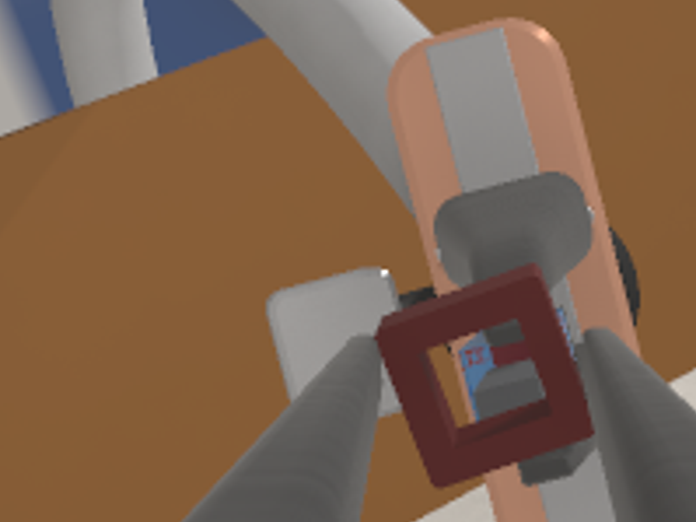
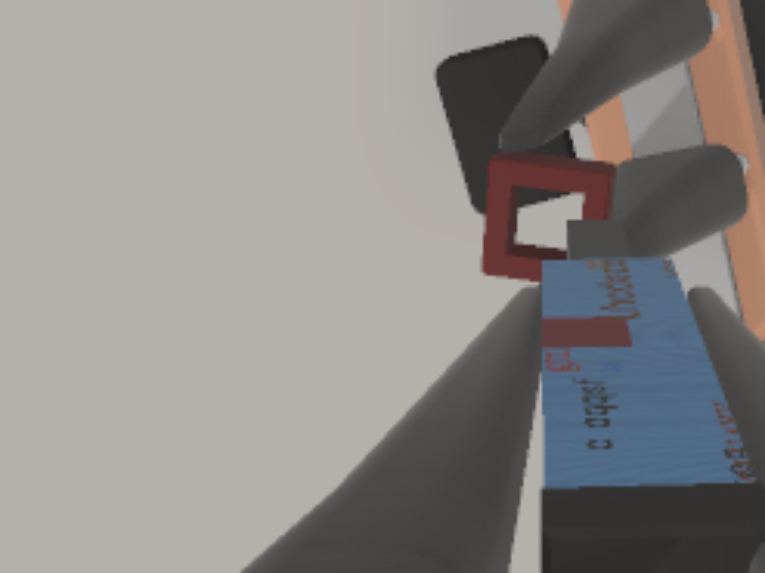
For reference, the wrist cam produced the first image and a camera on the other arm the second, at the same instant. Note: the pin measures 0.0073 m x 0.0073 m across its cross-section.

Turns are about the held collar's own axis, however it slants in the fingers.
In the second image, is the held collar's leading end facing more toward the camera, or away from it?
Toward
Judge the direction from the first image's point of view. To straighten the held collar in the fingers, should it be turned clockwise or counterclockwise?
Clockwise
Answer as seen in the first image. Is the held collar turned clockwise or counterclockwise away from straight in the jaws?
Counterclockwise
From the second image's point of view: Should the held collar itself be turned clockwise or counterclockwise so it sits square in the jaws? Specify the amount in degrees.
19° counterclockwise
